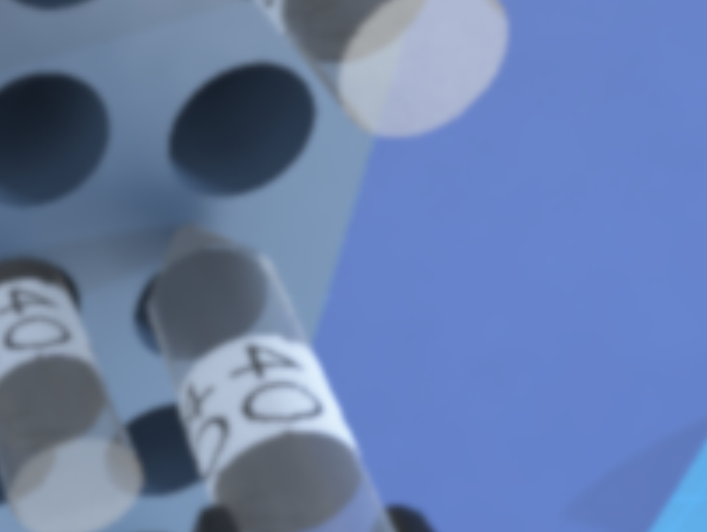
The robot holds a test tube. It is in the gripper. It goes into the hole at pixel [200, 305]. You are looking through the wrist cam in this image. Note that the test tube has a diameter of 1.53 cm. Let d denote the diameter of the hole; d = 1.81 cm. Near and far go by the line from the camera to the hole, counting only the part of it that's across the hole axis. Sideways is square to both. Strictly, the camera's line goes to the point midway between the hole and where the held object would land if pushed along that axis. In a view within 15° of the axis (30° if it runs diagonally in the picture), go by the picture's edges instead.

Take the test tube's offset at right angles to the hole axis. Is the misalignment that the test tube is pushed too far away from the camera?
No
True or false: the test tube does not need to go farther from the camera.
False
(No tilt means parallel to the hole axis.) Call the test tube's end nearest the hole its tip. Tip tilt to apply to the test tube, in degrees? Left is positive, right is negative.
+4°
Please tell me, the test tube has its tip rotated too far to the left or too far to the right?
Too far to the right.
